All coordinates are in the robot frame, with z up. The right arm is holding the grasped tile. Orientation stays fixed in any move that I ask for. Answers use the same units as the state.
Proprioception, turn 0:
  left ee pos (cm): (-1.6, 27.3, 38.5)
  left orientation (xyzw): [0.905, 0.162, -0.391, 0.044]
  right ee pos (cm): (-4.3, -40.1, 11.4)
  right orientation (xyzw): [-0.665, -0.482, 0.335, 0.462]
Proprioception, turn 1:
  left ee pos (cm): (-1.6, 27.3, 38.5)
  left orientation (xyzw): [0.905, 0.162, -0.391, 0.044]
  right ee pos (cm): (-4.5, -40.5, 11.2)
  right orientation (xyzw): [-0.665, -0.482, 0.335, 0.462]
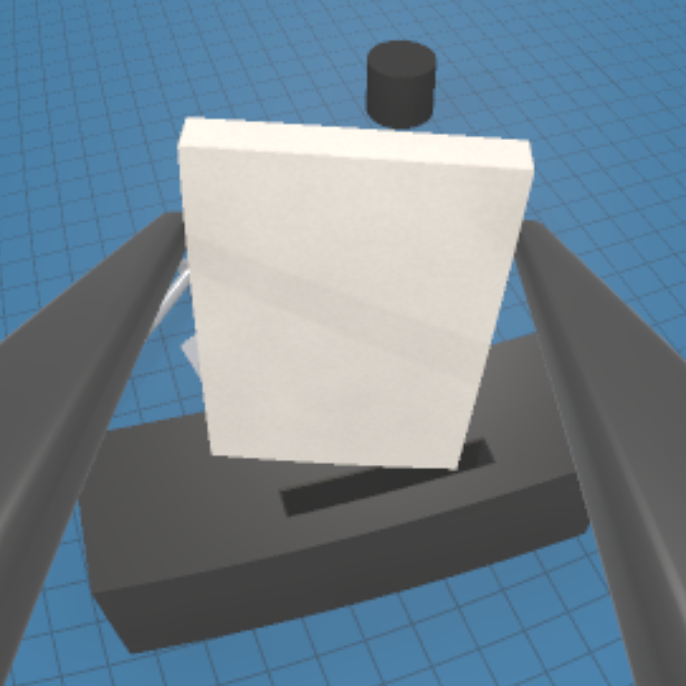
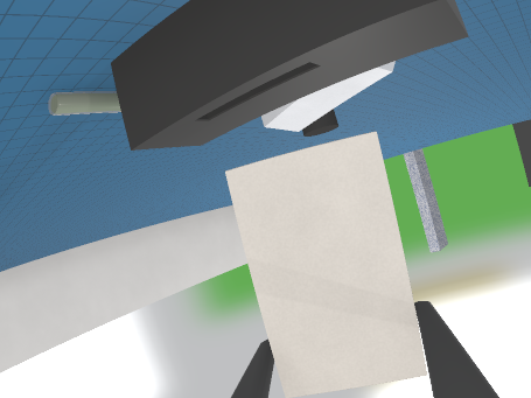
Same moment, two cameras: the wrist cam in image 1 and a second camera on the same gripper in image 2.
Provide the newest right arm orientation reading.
[-0.665, -0.482, 0.335, 0.462]

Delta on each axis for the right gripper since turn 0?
(-0.2, -0.4, -0.2)

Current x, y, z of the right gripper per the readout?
(-4.5, -40.5, 11.2)

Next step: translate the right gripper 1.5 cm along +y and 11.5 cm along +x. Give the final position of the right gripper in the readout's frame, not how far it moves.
(7.0, -39.0, 11.2)
